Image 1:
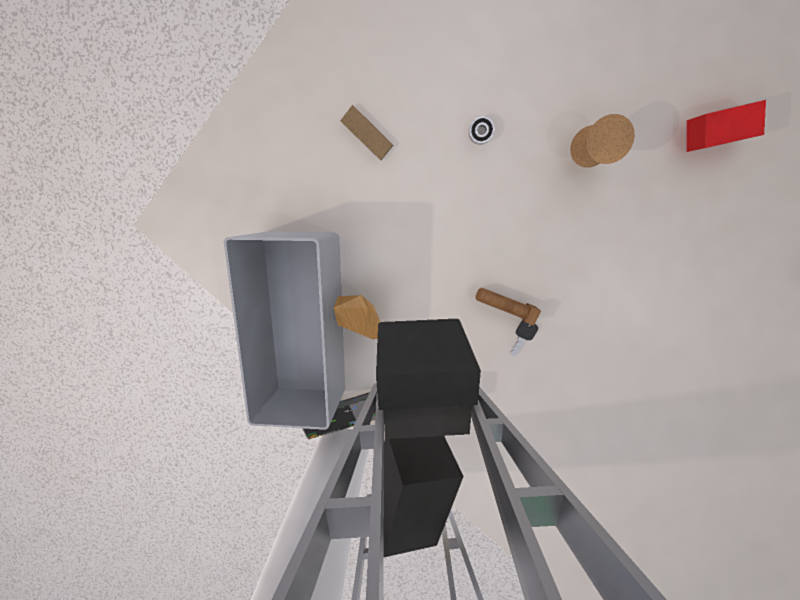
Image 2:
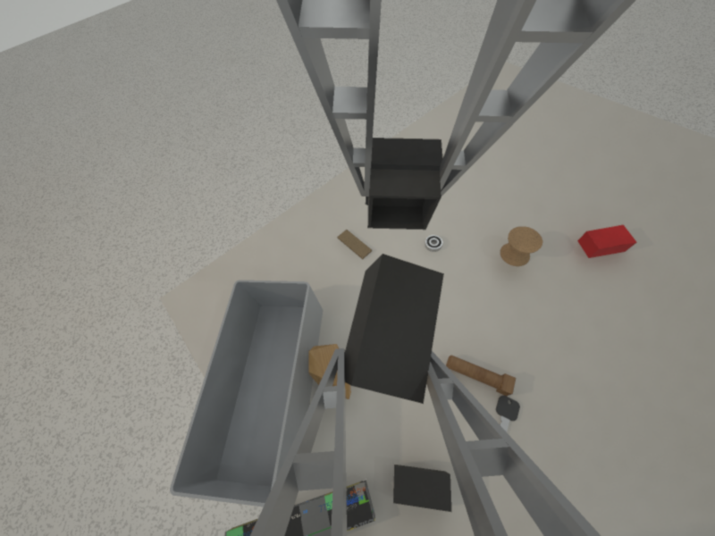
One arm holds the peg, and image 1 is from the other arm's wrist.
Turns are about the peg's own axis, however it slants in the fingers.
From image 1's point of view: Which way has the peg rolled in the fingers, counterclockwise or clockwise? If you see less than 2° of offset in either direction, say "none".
Counterclockwise
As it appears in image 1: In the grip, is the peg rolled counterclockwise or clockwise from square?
Counterclockwise
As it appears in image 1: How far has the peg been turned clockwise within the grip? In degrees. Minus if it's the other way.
-14
